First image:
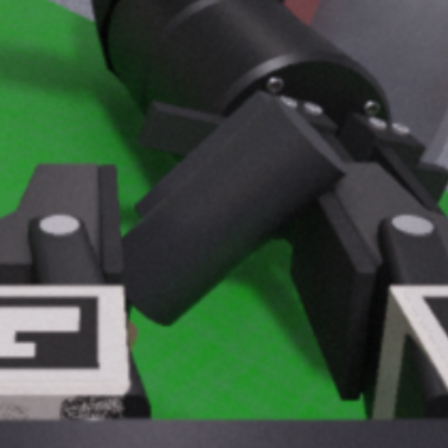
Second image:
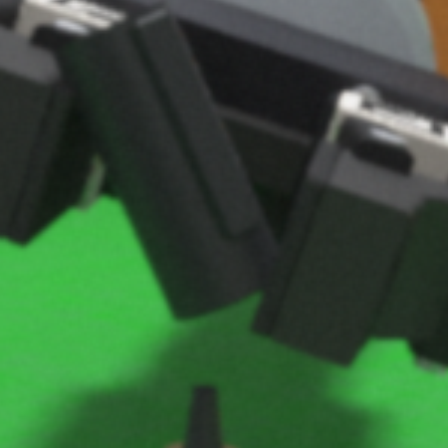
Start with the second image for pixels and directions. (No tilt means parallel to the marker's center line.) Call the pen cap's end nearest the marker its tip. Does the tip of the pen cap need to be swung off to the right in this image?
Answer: No.

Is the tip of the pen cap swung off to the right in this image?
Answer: Yes.

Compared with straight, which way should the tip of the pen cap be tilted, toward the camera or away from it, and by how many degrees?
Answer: Away from the camera, 4°

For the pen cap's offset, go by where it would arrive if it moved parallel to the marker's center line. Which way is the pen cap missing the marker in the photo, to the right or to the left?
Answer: It's missing it to the right.

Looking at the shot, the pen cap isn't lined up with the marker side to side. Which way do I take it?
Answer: Left

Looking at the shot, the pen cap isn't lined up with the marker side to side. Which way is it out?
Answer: Right

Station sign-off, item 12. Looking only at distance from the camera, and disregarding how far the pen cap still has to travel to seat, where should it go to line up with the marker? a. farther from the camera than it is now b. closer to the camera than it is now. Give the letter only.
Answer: b
